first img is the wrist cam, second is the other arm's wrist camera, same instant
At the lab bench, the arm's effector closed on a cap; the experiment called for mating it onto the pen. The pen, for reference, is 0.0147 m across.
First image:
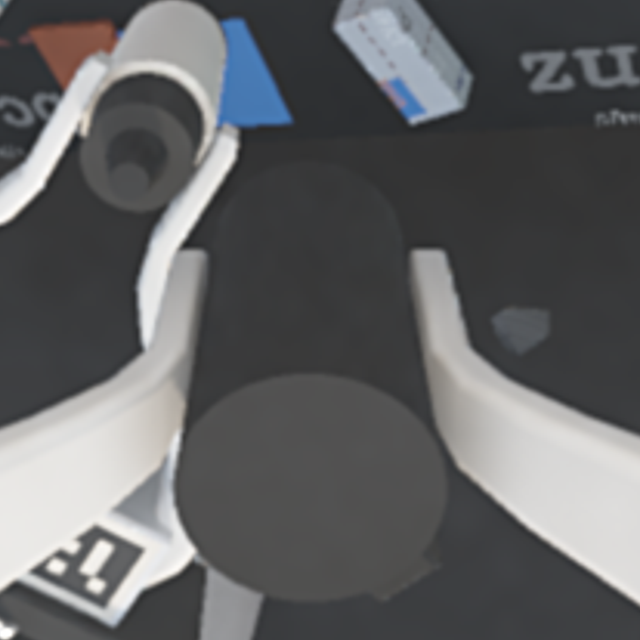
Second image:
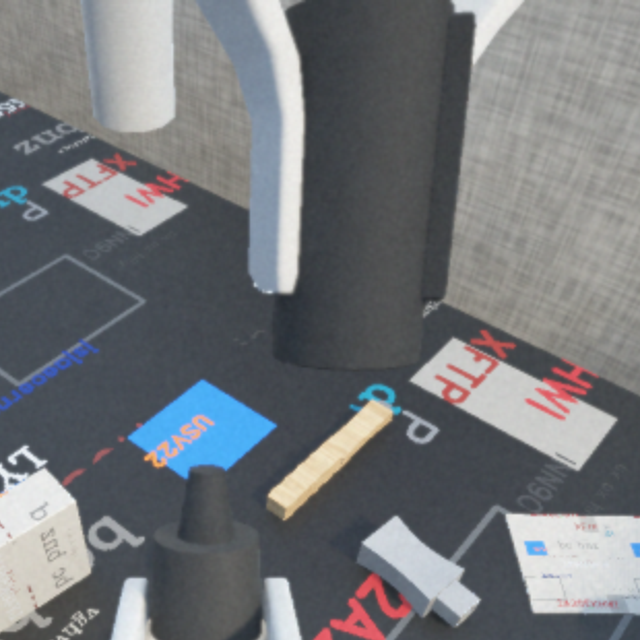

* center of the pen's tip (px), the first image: [129, 182]
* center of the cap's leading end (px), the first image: [308, 246]
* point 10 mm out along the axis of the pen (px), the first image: [117, 214]
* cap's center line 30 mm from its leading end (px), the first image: [308, 425]
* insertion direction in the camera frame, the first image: [-0.03, -0.29, 0.96]
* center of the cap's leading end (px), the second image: [344, 357]
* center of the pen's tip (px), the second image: [206, 468]
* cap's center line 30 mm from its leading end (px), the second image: [362, 92]
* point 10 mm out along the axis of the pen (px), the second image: [206, 387]
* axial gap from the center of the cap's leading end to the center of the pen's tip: 13 mm
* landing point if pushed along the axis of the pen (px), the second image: [338, 454]
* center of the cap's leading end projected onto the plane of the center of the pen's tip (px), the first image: [303, 202]
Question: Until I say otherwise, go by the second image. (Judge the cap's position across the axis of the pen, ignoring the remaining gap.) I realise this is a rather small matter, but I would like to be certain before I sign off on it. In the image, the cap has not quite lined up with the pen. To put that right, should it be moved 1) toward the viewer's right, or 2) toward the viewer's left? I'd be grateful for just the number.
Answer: 2
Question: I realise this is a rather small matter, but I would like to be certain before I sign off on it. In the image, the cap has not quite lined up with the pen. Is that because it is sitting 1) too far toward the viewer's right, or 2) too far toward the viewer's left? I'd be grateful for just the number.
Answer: 1
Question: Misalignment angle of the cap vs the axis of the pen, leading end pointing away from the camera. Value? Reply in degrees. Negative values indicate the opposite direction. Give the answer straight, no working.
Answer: +4
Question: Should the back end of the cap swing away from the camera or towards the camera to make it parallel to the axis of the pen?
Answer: away
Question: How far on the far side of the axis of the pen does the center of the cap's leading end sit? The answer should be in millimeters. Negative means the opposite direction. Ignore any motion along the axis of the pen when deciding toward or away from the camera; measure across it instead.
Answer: +9
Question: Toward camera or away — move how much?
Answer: 9 mm toward the camera.
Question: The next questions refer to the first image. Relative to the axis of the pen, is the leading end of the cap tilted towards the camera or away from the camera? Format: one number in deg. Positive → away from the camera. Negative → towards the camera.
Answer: -4
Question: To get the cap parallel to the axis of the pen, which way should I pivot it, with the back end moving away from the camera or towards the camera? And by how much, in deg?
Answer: towards, 4°
